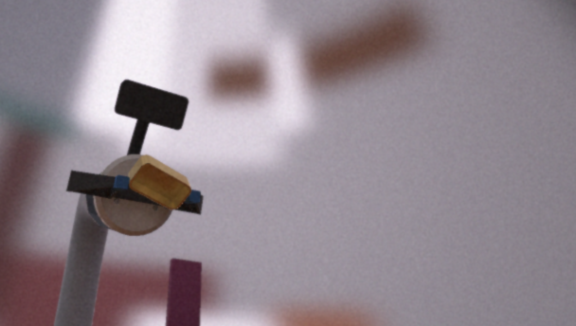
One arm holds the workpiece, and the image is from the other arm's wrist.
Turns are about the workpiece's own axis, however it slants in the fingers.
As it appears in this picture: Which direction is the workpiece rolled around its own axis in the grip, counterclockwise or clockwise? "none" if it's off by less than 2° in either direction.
Clockwise
